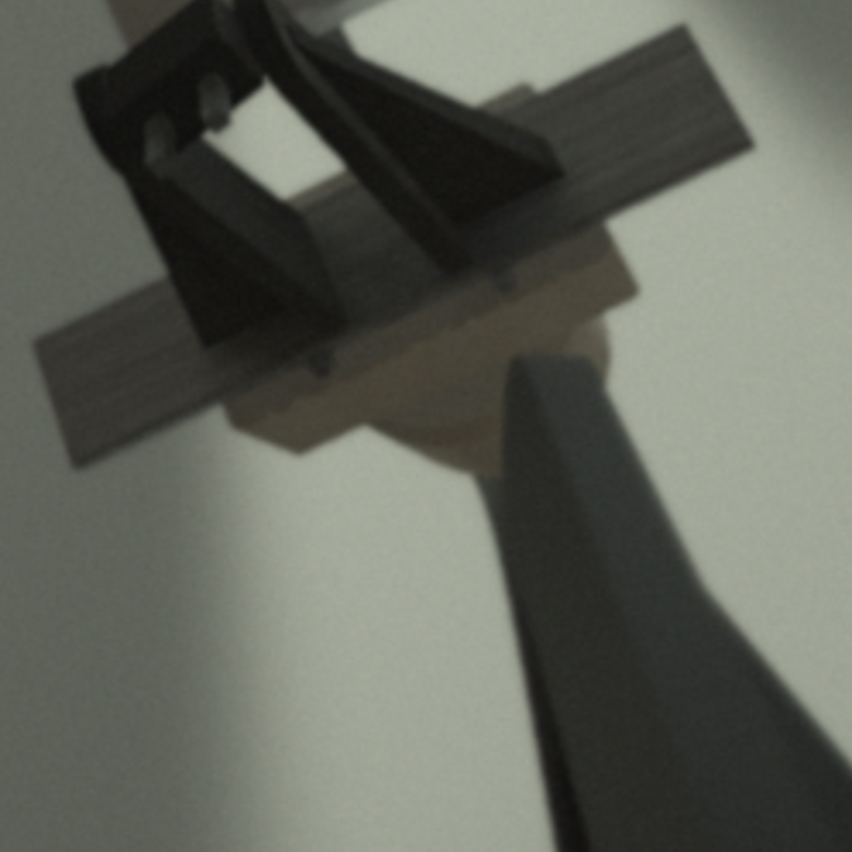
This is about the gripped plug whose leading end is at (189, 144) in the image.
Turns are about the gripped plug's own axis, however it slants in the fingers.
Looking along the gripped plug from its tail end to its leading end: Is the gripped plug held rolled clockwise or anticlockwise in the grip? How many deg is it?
clockwise, 11 degrees
